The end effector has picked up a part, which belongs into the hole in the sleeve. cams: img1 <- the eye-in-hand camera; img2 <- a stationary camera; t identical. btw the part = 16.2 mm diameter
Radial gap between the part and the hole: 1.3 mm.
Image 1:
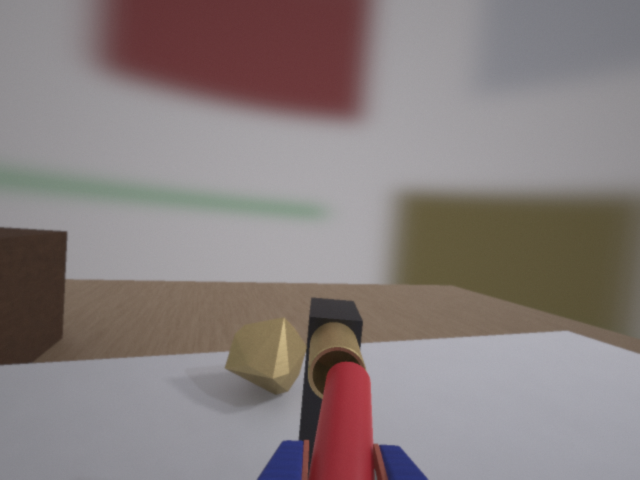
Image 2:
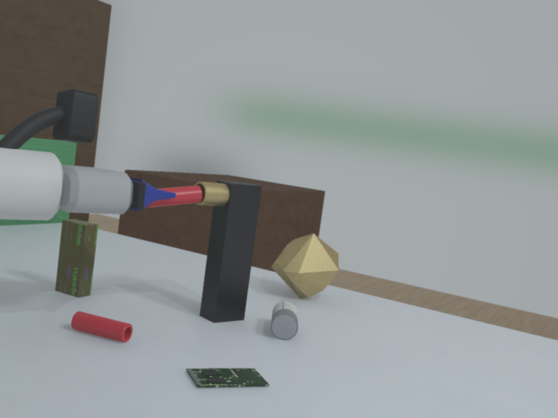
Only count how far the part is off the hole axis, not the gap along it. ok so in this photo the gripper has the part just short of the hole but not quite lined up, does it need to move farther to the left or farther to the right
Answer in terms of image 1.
farther to the left
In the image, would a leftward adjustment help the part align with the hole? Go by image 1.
Yes
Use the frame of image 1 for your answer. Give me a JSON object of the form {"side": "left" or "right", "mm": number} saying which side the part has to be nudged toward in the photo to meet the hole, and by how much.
{"side": "left", "mm": 3.6}
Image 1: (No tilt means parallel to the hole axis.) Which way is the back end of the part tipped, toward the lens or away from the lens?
Away from the lens
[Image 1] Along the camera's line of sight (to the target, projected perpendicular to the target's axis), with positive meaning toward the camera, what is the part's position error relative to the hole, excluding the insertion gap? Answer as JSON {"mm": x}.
{"mm": -1.3}
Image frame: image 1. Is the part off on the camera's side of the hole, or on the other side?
the other side
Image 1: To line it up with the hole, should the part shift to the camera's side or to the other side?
the camera's side
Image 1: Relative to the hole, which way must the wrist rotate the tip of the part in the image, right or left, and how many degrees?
Left, 9.3 degrees
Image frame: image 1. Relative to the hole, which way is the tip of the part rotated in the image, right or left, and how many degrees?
Right, 9.3 degrees
